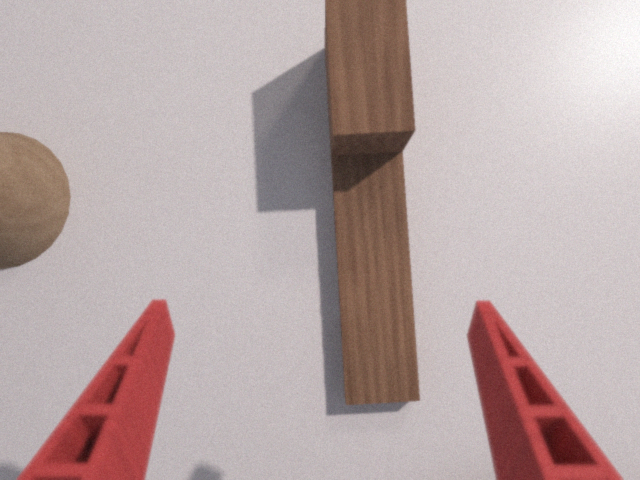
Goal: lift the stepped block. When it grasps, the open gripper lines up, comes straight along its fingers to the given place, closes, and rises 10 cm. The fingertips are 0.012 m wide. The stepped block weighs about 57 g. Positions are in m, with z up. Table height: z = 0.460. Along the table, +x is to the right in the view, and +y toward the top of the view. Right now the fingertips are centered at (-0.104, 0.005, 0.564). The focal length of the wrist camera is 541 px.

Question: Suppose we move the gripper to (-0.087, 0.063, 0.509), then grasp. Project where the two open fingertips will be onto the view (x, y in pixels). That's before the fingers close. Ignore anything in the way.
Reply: (269, 140) and (474, 140)

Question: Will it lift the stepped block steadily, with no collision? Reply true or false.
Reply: false

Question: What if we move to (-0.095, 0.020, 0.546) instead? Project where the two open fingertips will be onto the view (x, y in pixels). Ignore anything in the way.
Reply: (224, 256) and (484, 257)

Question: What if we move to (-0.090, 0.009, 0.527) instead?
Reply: (252, 295) and (485, 296)

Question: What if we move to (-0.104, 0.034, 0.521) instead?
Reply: (210, 218) and (431, 219)

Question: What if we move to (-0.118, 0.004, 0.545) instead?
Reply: (140, 315) and (402, 316)

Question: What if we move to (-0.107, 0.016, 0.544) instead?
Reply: (182, 271) and (440, 272)

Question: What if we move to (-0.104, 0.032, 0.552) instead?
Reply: (186, 209) and (456, 210)

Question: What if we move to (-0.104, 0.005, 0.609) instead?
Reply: (91, 334) and (550, 335)
